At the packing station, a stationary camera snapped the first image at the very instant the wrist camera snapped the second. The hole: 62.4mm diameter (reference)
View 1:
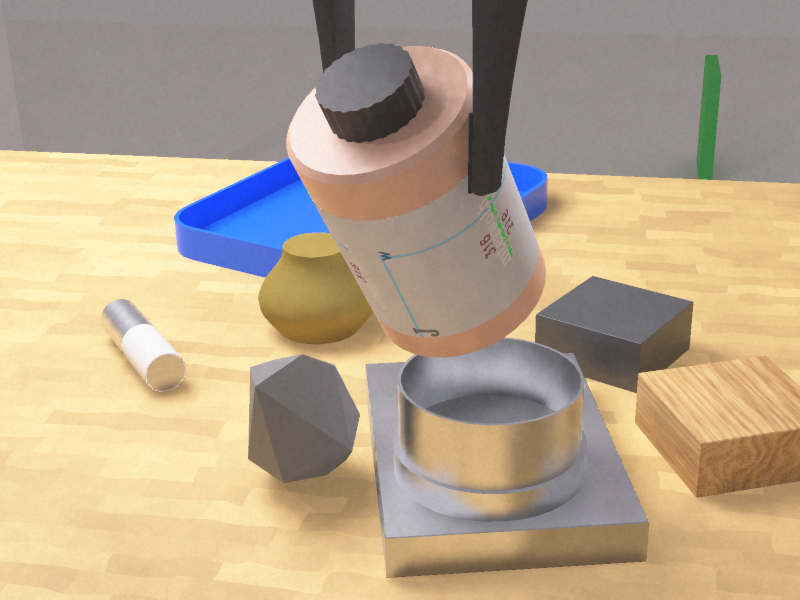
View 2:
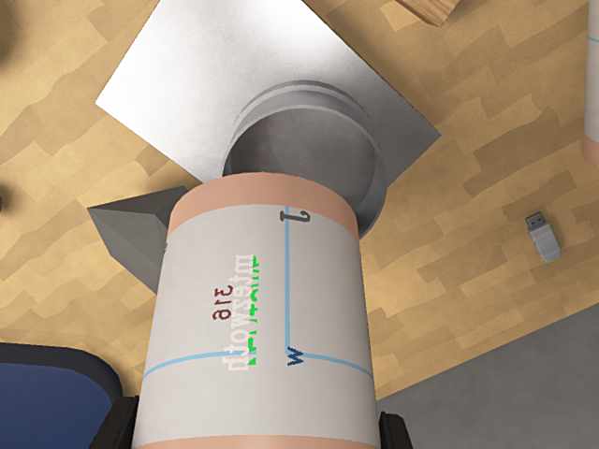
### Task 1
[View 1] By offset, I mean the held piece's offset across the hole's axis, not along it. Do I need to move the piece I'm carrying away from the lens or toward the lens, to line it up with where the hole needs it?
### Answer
I need to move it toward the lens.

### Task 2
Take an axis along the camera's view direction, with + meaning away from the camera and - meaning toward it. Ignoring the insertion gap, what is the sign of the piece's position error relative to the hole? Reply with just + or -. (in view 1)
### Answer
+

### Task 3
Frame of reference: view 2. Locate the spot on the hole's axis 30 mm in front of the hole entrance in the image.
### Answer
(302, 226)

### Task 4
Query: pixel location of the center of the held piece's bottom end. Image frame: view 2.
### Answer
(264, 227)

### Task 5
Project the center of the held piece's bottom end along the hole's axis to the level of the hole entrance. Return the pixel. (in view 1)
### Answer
(462, 367)

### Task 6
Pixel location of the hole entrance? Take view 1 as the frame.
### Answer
(490, 377)

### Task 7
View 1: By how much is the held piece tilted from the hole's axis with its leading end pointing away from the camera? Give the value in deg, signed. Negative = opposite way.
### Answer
23

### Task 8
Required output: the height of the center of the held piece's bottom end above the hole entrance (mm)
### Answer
29.4 mm

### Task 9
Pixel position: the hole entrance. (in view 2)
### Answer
(302, 189)

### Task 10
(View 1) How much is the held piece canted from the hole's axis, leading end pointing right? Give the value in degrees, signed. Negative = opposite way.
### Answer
17

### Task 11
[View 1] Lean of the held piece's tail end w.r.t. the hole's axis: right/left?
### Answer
left

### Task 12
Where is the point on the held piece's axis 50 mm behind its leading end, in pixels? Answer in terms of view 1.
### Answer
(414, 189)

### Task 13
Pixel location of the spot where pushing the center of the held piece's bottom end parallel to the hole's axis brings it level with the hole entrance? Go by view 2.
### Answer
(270, 191)

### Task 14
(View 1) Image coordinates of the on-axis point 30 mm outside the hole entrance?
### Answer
(491, 299)

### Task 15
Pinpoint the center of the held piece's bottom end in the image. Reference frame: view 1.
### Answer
(462, 291)

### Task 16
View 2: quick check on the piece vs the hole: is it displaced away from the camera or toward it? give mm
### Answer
away from the camera, 2.1 mm

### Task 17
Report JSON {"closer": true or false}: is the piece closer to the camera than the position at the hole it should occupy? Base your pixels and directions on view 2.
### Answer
{"closer": false}
